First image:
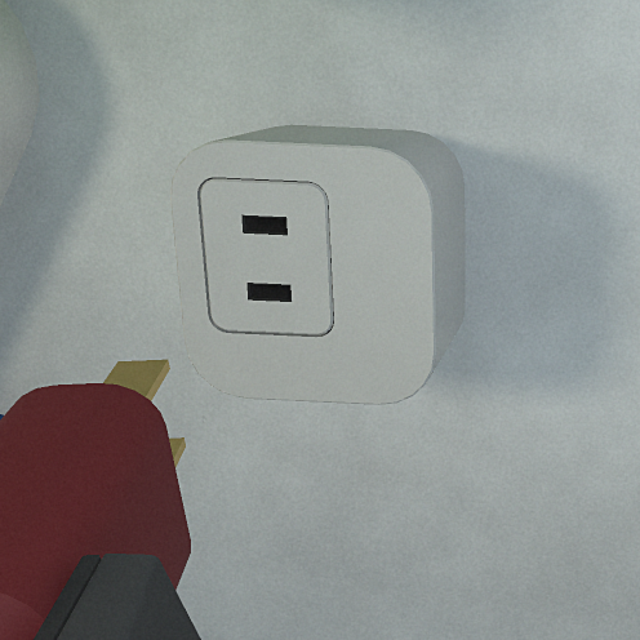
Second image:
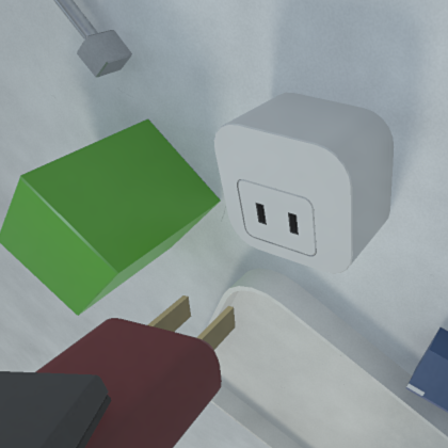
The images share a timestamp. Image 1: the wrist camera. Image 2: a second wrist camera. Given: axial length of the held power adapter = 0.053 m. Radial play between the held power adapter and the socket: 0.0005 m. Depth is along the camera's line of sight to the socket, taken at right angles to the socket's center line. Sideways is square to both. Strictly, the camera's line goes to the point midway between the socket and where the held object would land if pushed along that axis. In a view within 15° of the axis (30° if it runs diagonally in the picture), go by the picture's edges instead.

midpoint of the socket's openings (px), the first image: (267, 259)
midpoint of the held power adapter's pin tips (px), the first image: (153, 403)
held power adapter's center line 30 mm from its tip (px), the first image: (67, 553)
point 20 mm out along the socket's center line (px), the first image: (217, 288)
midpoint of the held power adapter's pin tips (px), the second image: (210, 310)
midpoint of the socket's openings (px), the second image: (276, 218)
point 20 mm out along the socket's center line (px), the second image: (238, 252)
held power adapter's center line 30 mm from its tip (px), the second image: (124, 391)
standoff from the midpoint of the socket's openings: 44 mm
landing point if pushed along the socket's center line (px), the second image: (302, 223)
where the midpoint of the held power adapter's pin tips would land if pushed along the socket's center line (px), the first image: (277, 311)
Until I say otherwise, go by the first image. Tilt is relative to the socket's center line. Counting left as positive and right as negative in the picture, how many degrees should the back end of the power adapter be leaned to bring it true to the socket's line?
10°
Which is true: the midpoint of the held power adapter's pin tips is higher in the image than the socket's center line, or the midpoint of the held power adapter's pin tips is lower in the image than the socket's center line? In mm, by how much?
lower, 10 mm
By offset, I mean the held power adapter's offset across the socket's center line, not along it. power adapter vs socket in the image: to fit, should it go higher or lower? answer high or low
high
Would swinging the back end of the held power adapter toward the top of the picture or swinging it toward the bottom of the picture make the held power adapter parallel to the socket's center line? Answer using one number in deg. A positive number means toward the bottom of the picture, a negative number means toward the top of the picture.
-10
